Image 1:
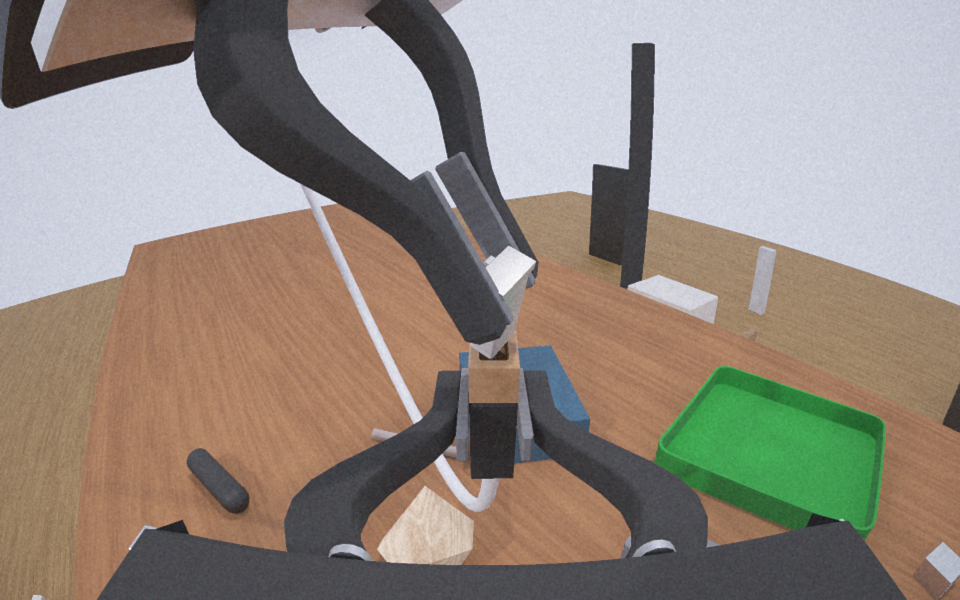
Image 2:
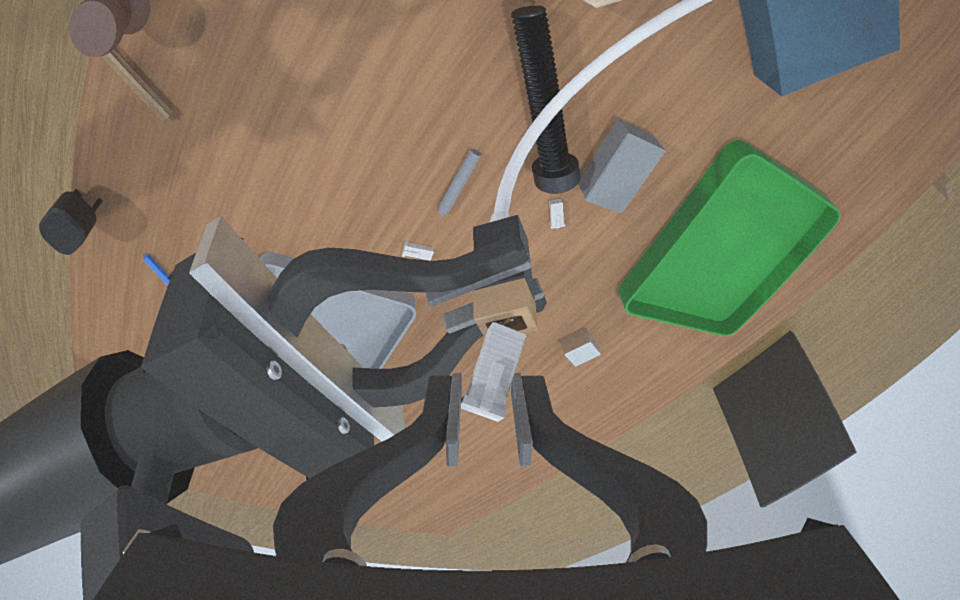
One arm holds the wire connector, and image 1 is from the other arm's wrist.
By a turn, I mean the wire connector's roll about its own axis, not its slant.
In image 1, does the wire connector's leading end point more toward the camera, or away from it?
away

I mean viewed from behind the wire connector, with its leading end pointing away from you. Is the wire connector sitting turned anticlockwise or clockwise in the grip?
clockwise

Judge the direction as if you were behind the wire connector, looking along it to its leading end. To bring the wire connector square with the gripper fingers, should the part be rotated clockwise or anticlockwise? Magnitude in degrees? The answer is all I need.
13 deg anticlockwise

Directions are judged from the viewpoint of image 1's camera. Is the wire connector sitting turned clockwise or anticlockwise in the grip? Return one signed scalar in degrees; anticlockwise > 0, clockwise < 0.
-13
